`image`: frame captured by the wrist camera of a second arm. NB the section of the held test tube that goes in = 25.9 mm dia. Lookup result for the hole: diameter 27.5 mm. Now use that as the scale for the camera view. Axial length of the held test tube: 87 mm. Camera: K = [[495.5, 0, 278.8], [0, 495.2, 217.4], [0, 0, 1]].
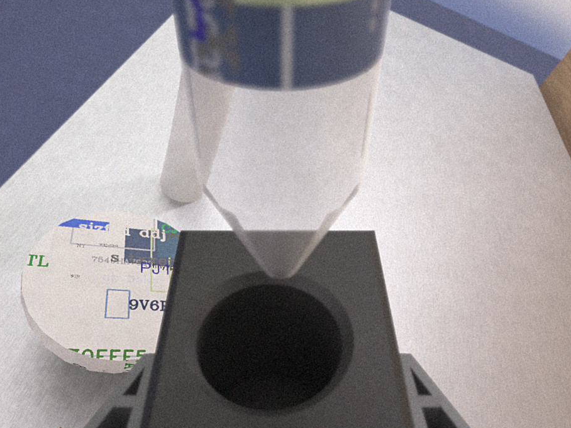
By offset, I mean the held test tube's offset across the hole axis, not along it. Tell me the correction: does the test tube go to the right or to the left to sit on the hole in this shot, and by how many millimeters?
To the left, 2.3 millimeters

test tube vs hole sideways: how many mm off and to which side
2.3 mm, right

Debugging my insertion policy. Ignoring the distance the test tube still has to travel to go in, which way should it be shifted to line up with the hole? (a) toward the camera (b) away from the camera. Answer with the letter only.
a
